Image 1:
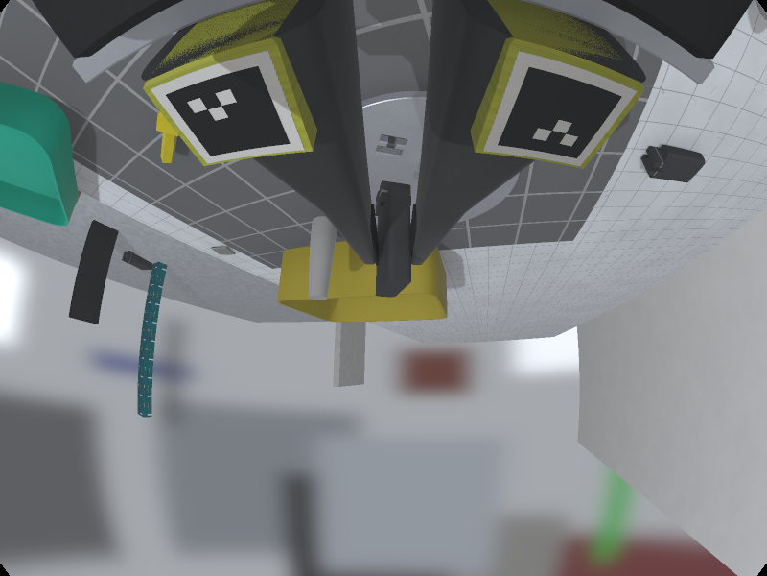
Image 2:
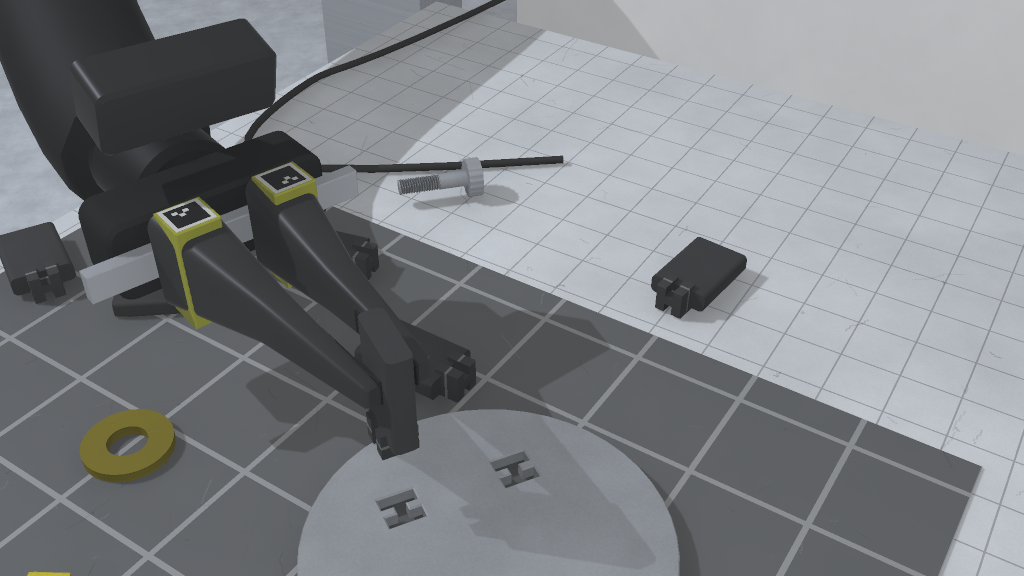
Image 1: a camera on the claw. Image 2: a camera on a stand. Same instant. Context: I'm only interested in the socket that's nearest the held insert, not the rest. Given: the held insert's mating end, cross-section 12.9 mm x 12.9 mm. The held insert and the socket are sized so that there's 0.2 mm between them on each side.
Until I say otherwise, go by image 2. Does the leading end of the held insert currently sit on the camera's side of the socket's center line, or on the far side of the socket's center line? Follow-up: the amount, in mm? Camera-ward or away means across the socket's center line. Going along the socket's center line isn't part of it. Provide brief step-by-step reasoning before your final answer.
Image 2: tip at x=393, y=441, socket at x=401, y=507
Image 1: tip at x=392, y=190, socket at x=391, y=146
Let g be the gap along the axis, d the offset away from image 2's camera, and s the offset to the right in image 2
s ≈ -0.7 mm
In image 2 it looks 21.2 mm out along the axis: 0.65 g + 0.76 d = 21.2
In image 1 it looks 20.1 mm out along the axis: 0.73 g - 0.58 d + 0.35 s = 20.1
Solving: g = 29.8 mm, d = 2.4 mm
Final answer: far side, 2.4 mm
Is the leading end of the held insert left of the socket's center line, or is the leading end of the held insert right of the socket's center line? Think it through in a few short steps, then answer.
Tip at x=393, y=441, socket at x=401, y=507
Gap along the axis ≈ 29.7 mm
Pushed straight in, it lands at x=399, y=502
Its miss has a component of 1.9 px left
Scale that way ≈ 2.93 px/mm
Offset = 1.9 / 2.93 = 0.6 mm
Final answer: left
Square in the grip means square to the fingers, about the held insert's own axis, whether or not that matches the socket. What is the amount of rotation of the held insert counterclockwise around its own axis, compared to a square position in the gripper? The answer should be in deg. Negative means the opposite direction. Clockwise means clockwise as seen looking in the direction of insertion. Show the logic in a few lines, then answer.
Across its tip, its midline runs from x=376, y=447 to x=411, y=435
Square in the fingers, that would run from x=378, y=450 to x=409, y=433
So it's rolled about 14° clockwise
Final answer: -14
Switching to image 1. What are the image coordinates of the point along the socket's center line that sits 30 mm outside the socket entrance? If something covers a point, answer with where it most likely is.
x=391, y=193
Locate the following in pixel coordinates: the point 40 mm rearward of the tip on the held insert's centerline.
x=392, y=275
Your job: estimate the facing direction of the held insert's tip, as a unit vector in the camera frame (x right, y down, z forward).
[0.02, -0.96, 0.26]
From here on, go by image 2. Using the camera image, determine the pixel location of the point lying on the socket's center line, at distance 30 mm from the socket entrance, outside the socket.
x=396, y=446
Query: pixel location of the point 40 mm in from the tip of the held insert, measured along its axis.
x=385, y=349
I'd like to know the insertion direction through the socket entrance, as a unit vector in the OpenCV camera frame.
[-0.01, 0.79, 0.61]
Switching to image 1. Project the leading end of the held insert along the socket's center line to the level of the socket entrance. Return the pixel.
x=393, y=142
